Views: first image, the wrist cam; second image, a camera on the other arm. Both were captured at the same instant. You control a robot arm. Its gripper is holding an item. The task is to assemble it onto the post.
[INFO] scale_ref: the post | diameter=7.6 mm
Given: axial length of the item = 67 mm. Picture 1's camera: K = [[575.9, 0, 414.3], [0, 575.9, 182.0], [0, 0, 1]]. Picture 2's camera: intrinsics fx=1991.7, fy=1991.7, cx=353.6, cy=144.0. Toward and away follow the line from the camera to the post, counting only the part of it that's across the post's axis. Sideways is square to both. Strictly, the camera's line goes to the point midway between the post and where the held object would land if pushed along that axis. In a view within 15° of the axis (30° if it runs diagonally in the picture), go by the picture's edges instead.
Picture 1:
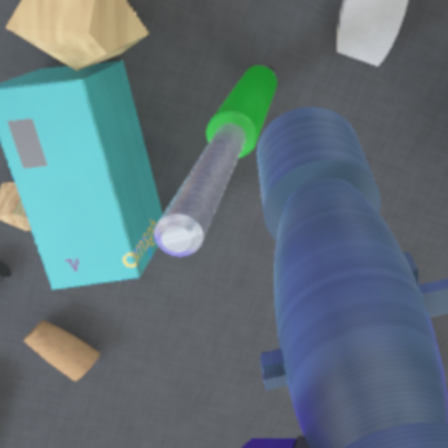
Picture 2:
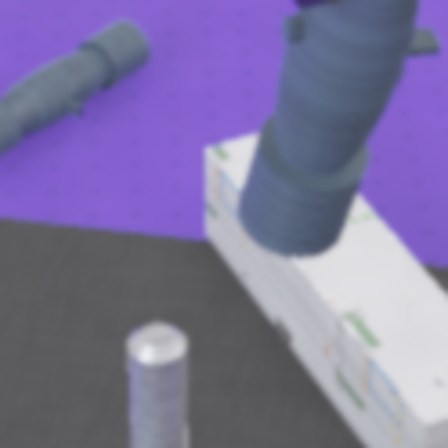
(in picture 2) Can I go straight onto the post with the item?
No. Swing the item's back end 11° to the left and 12° further from the camera, pivoting on its leading end. Shift the item 18 mm to the left and 20 mm nearer to the camera. Then slide it straight on.
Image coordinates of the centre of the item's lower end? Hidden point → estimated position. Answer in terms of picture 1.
(308, 151)
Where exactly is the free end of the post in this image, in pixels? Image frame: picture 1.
(176, 239)
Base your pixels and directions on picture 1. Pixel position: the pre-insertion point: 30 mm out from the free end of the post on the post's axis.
(115, 354)
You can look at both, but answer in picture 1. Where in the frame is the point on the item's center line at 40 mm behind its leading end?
(363, 363)
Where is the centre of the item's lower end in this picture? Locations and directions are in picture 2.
(290, 216)
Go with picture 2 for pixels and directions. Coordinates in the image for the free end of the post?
(156, 335)
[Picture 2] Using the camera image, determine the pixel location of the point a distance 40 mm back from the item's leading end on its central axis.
(358, 14)
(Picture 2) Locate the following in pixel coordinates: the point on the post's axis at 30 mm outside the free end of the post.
(152, 150)
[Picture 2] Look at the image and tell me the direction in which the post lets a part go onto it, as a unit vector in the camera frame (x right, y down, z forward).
[-0.04, 0.81, 0.59]
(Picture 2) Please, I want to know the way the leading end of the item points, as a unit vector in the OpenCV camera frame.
[-0.23, 0.65, 0.72]
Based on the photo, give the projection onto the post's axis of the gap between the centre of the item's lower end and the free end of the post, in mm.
4 mm
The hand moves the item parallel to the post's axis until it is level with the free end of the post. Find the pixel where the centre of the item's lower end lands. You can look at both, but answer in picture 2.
(290, 240)
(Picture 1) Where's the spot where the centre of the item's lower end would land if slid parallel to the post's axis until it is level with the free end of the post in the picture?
(309, 144)
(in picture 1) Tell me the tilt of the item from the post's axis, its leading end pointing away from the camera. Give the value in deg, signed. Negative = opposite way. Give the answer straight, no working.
-10
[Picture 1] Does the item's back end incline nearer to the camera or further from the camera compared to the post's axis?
Further
